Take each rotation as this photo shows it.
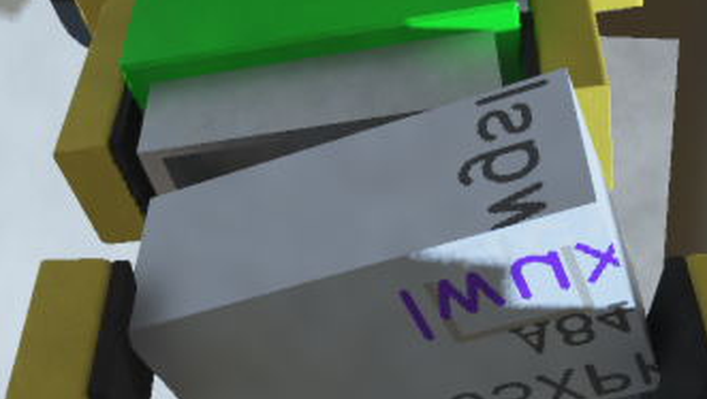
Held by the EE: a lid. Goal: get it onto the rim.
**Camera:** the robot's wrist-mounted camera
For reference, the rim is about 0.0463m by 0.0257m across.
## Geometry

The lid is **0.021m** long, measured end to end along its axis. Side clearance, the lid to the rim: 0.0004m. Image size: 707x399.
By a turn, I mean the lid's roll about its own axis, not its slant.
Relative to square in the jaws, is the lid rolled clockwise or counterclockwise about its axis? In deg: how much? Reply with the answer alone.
counterclockwise, 23°
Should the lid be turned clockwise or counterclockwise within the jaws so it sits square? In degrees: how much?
clockwise, 23°
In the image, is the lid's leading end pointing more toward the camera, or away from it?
away
